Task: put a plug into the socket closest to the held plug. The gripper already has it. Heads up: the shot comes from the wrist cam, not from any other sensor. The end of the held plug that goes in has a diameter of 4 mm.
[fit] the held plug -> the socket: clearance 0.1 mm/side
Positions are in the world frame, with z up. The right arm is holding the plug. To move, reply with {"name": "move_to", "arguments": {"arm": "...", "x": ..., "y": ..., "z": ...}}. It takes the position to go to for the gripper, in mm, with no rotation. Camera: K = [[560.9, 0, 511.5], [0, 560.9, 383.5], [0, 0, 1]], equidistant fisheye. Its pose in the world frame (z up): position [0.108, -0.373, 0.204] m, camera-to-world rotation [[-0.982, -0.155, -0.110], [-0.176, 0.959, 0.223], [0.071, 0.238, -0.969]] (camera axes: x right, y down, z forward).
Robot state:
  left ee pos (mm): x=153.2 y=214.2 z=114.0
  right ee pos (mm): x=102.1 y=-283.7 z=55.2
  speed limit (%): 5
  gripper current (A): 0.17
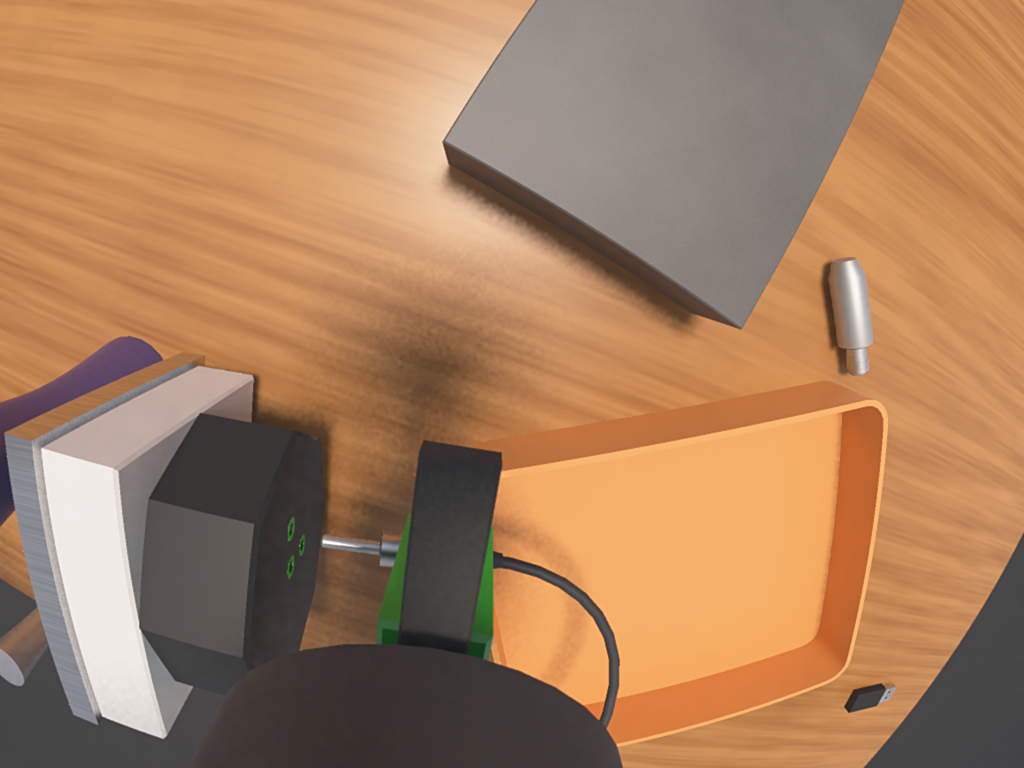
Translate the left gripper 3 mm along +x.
{"name": "move_to", "arguments": {"arm": "left", "x": 156.2, "y": 214.2, "z": 114.0}}
